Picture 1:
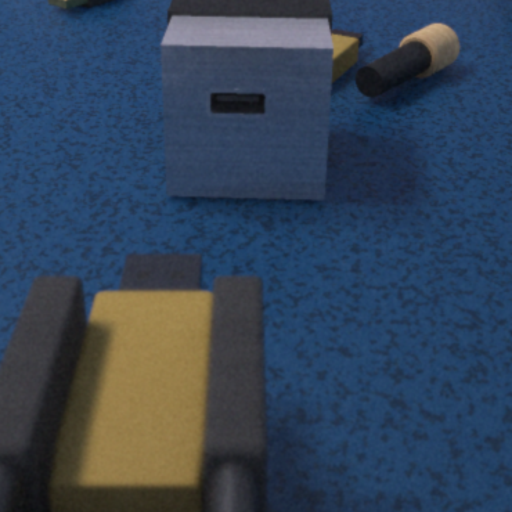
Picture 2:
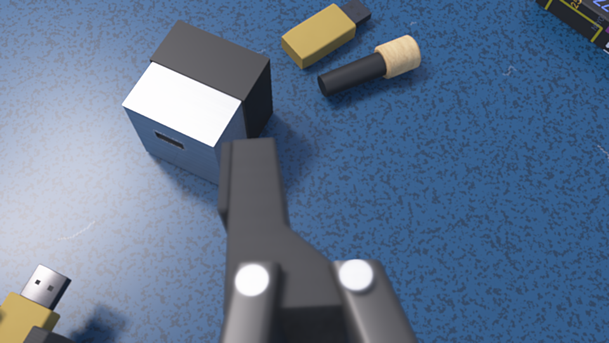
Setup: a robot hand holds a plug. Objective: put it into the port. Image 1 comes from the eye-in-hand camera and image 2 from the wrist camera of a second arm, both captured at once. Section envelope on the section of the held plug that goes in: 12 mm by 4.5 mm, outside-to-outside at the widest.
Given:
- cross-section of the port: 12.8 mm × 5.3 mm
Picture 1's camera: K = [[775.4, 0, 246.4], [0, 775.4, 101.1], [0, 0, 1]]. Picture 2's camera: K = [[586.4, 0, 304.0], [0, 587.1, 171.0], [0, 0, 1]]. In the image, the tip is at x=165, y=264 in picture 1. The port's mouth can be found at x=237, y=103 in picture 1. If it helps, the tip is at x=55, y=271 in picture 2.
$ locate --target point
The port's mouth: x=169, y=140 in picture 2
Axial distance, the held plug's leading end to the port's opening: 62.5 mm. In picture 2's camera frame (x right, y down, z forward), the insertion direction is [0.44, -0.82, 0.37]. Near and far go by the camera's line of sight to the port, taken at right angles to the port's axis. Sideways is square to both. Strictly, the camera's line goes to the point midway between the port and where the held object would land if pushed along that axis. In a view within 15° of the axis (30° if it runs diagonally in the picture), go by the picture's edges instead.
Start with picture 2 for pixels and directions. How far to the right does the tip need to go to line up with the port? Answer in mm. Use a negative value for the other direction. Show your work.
Tip at x=55, y=271, port at x=169, y=140
Gap along the axis ≈ 62.5 mm
Pushed straight in, it lands at x=150, y=132
Its miss has a component of 20.8 px to the left
Scale that way ≈ 2.62 px/mm
Offset = 20.8 / 2.62 = 7.9 mm
Answer: 7.9

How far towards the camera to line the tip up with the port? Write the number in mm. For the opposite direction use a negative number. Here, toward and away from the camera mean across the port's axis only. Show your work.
Picture 2: tip at x=55, y=271, port at x=169, y=140
Picture 1: tip at x=165, y=264, port at x=237, y=103
Let g be the gap along the axis, d the offset away from picture 2's camera, and s the offset to the right in picture 2
s ≈ -8.0 mm
In picture 2 it looks 60.7 mm out along the axis: 0.95 g + 0.31 d + 0.01 s = 60.7
In picture 1 it looks 26.8 mm out along the axis: 0.41 g + 0.86 d + 0.3 s = 26.8
Solving: g = 62.6 mm, d = 4.1 mm
Answer: 4.1

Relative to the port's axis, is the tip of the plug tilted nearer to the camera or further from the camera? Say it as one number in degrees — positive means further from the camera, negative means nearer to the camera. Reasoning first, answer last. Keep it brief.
If it were straight, the plug would be seen about 87° from end-on
It's seen about 88° from end-on
Its back end leans 88 - 87 = 1° further from the camera, so its tip points nearer to the camera
Answer: -1
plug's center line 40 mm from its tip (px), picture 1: x=131, y=481
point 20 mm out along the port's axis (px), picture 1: x=233, y=142
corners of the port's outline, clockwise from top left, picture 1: x=210, y=92, x=265, y=93, x=265, y=114, x=210, y=113
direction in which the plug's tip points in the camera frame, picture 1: [0.00, -0.43, 0.90]
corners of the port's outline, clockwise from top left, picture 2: x=154, y=131, x=182, y=144, x=184, y=150, x=157, y=137
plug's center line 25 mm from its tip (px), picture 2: x=14, y=338
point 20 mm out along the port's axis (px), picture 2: x=142, y=182
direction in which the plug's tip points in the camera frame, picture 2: [0.41, -0.84, 0.36]
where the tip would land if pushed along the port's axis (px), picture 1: x=199, y=103
